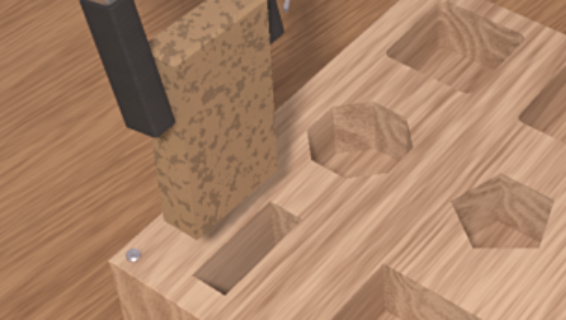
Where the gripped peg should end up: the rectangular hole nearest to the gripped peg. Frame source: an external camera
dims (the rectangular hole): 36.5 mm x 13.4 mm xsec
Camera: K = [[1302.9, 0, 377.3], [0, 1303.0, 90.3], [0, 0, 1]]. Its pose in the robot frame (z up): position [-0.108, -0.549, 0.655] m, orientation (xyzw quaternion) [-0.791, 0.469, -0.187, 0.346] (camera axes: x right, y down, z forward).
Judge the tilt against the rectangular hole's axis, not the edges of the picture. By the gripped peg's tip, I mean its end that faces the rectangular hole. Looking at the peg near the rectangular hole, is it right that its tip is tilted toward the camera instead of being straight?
Yes
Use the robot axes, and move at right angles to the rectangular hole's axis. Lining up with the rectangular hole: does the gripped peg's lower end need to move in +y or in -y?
-y
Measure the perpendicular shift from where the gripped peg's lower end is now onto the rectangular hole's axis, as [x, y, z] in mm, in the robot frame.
[2.2, -5.1, 0.0]
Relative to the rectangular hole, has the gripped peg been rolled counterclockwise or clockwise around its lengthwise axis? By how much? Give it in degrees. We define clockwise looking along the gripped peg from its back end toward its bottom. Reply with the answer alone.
0°
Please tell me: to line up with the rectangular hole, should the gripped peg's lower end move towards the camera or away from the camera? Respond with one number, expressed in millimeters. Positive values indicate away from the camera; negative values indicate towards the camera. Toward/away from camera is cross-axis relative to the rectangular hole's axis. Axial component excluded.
-1.6
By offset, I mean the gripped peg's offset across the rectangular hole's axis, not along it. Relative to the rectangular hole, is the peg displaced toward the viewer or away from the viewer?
Away from the viewer
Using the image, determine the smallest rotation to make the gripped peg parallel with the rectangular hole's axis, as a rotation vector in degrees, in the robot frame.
[0, -4, 0]
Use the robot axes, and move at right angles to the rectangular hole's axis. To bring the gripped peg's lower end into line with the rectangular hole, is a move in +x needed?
yes
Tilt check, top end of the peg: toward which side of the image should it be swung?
Left
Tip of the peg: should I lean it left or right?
Right.
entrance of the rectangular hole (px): (248, 246)
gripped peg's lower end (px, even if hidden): (222, 197)
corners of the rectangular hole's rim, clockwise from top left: (191, 275), (269, 200), (302, 219), (225, 296)
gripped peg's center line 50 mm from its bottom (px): (208, 67)
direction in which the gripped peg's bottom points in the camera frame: [0.00, 0.76, 0.65]
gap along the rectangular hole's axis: 22.3 mm
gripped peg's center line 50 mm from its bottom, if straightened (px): (201, 74)
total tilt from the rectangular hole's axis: 4°
